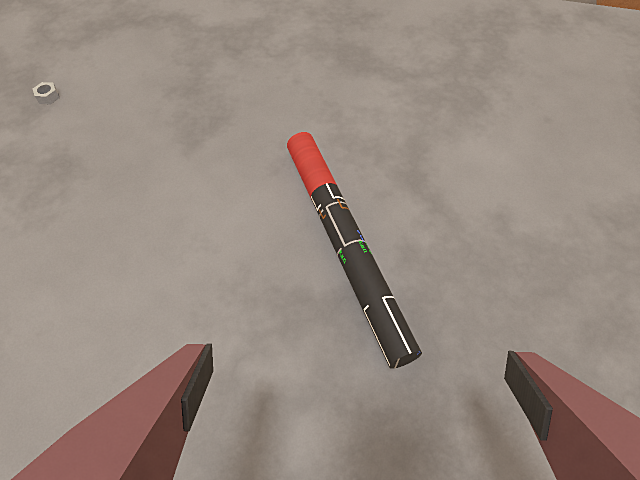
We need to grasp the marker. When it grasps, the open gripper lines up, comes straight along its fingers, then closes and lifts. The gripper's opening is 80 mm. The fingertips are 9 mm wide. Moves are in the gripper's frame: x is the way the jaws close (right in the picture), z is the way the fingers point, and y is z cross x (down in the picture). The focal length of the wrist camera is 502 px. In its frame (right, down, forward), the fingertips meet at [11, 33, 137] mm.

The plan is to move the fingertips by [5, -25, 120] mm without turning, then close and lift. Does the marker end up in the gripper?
No.

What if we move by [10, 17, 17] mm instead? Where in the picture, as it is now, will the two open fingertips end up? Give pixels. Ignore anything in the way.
[260, 376] and [514, 383]

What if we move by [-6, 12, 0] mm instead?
[192, 395] and [477, 402]

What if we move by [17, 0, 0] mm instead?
[275, 358] and [569, 365]

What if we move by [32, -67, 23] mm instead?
[334, 102] and [624, 107]

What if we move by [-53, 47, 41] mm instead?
[104, 405] and [313, 411]

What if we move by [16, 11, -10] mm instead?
[267, 415] and [573, 423]

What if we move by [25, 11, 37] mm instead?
[308, 329] and [536, 335]
